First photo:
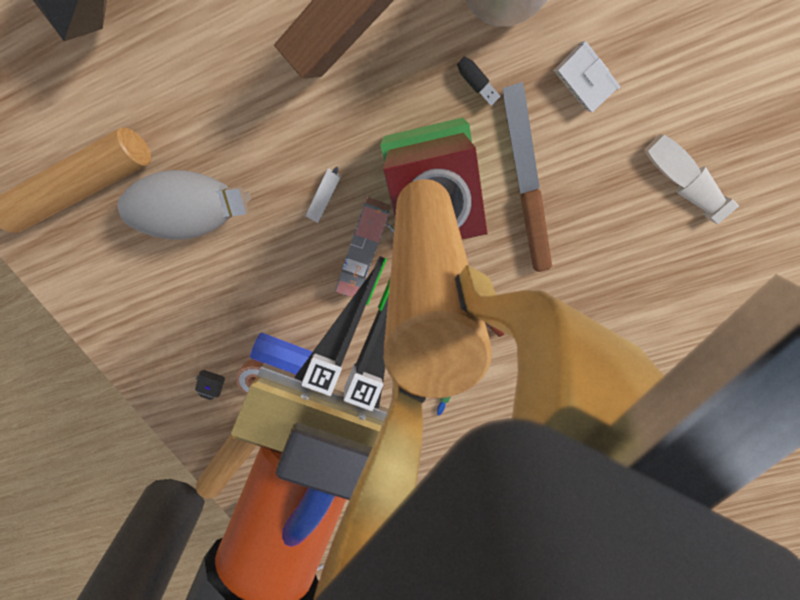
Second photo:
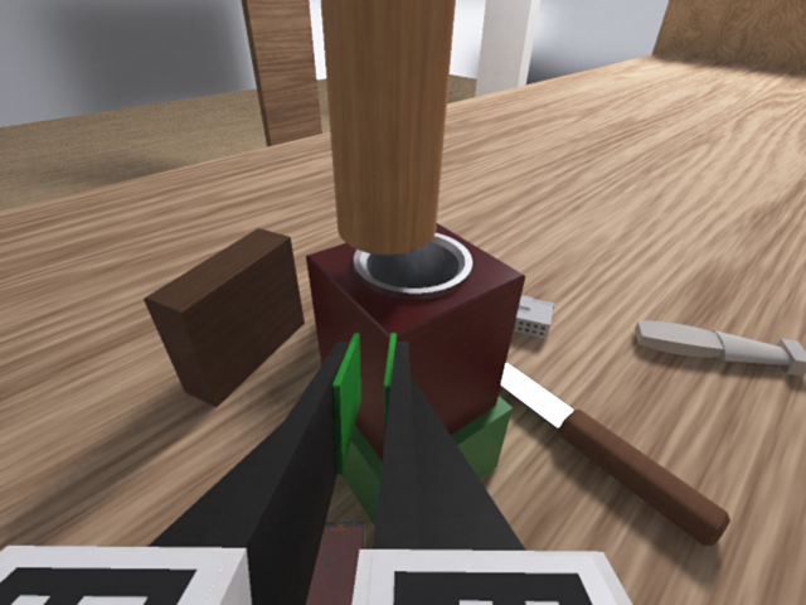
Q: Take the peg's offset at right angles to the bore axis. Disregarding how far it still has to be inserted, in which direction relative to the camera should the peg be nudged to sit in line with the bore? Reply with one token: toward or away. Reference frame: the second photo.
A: away
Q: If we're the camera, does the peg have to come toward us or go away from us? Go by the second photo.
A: away from us
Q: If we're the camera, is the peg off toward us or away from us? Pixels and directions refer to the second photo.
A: toward us
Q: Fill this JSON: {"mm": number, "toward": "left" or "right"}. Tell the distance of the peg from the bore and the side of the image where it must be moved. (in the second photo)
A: {"mm": 8, "toward": "right"}
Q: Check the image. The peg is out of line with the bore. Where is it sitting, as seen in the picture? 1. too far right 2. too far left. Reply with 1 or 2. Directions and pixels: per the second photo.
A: 2
